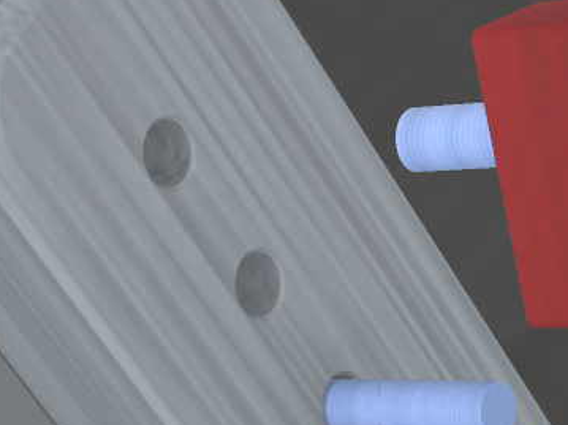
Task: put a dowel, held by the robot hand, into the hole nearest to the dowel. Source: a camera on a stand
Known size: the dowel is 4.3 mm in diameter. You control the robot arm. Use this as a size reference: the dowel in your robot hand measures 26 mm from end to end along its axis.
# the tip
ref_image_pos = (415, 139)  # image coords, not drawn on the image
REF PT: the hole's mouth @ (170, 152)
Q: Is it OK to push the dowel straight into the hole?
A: Yes. It's lined up and straight, so slide it straight in.
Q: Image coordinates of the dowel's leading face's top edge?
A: (413, 107)
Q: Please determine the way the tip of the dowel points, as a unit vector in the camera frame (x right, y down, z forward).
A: [-0.74, -0.01, 0.67]
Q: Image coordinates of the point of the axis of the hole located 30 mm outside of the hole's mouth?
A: (499, 133)
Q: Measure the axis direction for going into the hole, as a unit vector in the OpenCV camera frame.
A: [-0.72, -0.02, 0.69]
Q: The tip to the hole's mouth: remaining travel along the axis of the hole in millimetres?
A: 23 mm
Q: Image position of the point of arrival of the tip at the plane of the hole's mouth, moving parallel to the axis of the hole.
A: (170, 154)
